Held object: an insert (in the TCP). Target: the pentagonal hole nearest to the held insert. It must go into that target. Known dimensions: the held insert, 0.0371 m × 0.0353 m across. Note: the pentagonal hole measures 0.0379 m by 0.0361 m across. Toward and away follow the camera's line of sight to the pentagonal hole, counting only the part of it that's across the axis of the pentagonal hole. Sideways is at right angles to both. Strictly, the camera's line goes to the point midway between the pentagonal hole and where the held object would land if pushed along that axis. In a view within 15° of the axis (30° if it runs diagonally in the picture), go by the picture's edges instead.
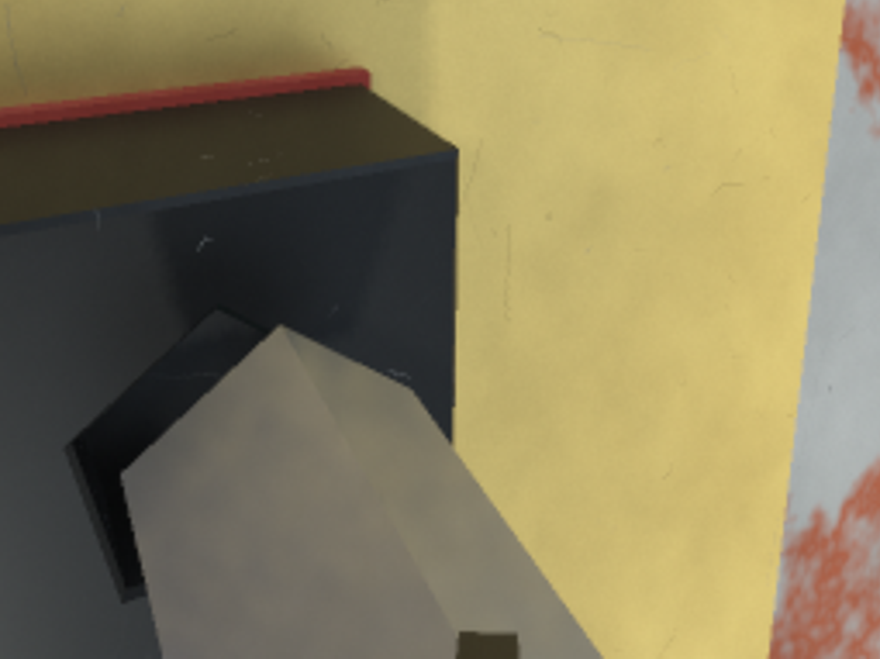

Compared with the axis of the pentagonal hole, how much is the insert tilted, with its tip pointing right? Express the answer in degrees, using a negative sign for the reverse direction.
1

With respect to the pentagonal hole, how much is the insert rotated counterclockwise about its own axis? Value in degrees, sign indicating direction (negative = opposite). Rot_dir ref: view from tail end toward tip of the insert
0

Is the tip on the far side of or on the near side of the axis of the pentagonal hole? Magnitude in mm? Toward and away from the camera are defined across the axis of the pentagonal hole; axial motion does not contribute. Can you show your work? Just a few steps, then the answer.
Tip at (272, 468), pentagonal hole at (215, 451)
Gap along the axis ≈ 18.0 mm
Pushed straight in, it lands at (235, 392)
Its miss has a component of 38.9 px to the near side
Scale that way ≈ 6.25 px/mm
Offset = 38.9 / 6.25 = 6.2 mm
Final answer: Near side, 6.2 mm

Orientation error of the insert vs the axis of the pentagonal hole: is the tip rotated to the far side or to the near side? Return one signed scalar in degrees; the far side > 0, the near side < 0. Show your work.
If it were straight, the insert would be seen about 38° from end-on
It's seen about 41° from end-on
Its tail end leans 41 - 38 = 3° to the far side, so its tip points to the near side
Final answer: -3
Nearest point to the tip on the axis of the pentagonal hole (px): (250, 536)
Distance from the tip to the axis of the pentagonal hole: 8.2 mm
